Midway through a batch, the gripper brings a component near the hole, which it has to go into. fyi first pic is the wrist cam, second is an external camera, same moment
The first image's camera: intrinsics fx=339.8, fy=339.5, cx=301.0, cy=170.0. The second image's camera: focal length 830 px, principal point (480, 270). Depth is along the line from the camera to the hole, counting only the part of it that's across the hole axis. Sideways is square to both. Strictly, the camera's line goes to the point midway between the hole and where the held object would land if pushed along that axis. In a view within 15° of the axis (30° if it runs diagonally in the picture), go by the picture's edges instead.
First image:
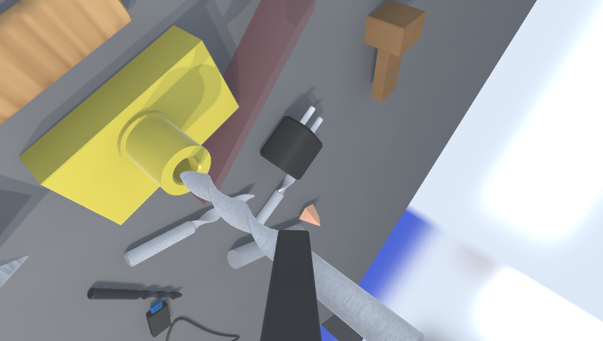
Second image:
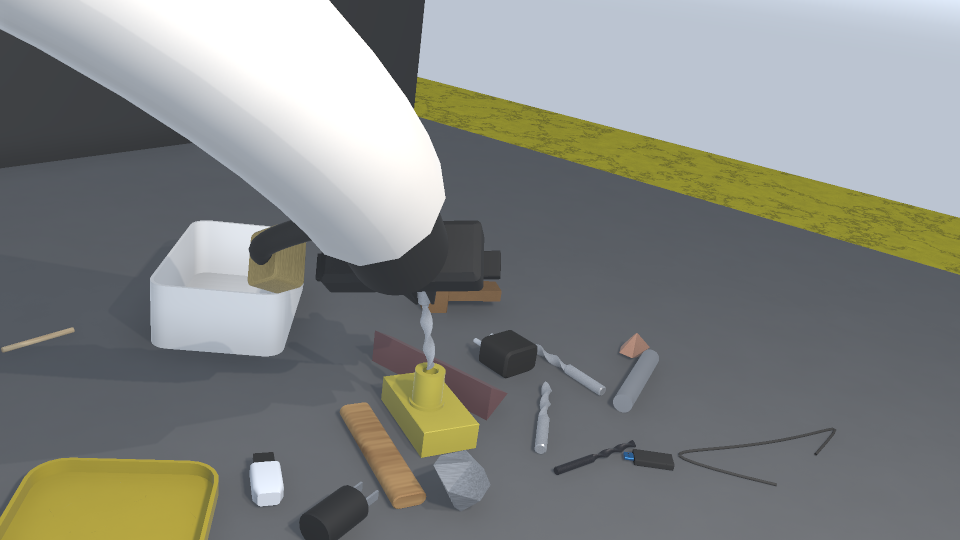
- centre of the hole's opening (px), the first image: (187, 171)
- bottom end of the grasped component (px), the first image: (190, 175)
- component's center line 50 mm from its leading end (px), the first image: (277, 244)
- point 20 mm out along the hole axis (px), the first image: (220, 198)
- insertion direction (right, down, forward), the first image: [-0.75, -0.50, 0.44]
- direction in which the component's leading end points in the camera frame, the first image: [-0.70, -0.39, 0.60]
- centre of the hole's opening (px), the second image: (430, 369)
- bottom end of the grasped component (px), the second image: (430, 366)
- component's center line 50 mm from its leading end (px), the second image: (424, 305)
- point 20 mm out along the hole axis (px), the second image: (433, 345)
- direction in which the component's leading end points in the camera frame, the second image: [0.05, 0.89, 0.45]
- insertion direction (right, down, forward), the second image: [-0.13, 0.92, 0.37]
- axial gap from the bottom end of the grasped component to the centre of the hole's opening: 2.9 mm
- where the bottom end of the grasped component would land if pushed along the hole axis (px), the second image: (430, 370)
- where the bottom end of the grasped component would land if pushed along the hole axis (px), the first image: (185, 171)

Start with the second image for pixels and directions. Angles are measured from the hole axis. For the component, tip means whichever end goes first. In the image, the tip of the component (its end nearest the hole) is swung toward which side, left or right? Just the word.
right

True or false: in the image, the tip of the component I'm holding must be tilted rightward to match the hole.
False

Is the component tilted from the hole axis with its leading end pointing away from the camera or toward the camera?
away

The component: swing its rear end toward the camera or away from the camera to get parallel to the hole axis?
away

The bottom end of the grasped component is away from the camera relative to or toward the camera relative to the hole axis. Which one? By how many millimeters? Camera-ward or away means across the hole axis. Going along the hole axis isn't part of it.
toward, 0.8 mm

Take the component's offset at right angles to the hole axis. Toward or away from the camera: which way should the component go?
Away from the camera
